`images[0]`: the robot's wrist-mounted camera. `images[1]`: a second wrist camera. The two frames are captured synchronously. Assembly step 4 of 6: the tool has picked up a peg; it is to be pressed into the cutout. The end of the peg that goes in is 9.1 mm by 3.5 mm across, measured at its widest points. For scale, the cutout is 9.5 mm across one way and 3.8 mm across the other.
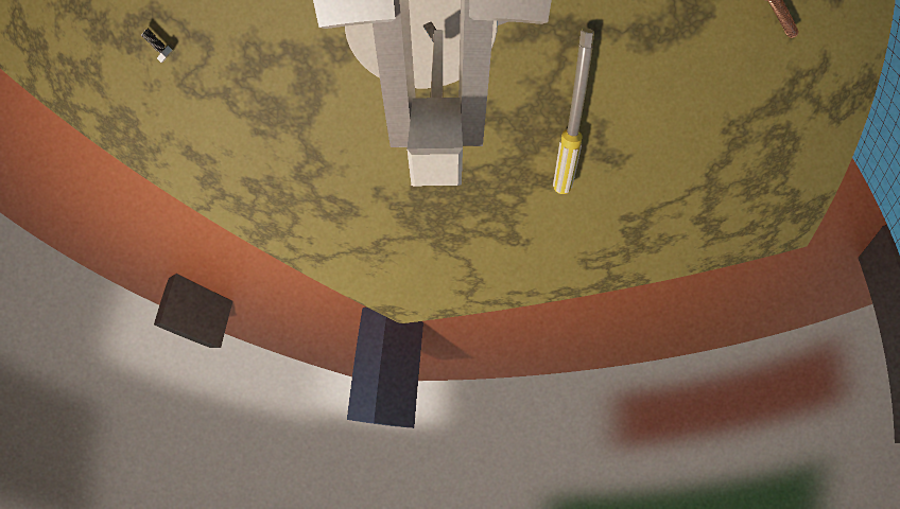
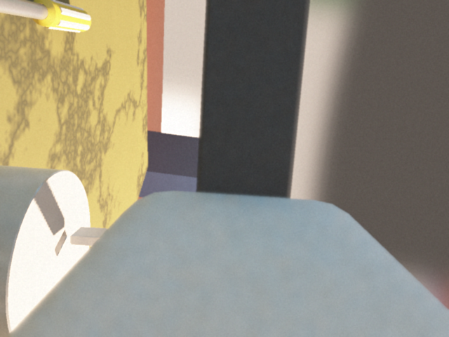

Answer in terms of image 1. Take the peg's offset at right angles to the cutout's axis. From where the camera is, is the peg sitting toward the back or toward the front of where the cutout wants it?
back
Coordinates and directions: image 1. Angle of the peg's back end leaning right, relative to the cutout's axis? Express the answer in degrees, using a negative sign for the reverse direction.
0
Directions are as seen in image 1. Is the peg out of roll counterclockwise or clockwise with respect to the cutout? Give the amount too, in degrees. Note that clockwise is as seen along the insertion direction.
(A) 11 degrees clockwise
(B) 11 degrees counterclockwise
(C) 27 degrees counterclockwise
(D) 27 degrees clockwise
D
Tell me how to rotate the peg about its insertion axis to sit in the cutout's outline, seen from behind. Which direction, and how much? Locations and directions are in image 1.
Counterclockwise, 27 degrees
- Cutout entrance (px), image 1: (432, 32)
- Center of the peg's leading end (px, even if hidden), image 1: (438, 39)
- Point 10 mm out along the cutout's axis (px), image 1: (431, 42)
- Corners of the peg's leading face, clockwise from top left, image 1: (435, 30), (441, 30), (442, 48), (435, 48)
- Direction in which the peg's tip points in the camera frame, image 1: [-0.01, -0.86, 0.52]
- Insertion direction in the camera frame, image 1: [-0.01, -0.86, 0.51]
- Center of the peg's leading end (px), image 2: (75, 235)
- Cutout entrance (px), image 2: (61, 242)
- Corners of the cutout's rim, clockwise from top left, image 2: (65, 228), (67, 236), (57, 256), (54, 249)
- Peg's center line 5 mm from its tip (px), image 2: (89, 236)
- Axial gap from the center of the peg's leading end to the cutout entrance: 4.3 mm
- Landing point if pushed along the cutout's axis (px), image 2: (62, 234)
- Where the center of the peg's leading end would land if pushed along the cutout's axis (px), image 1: (438, 35)
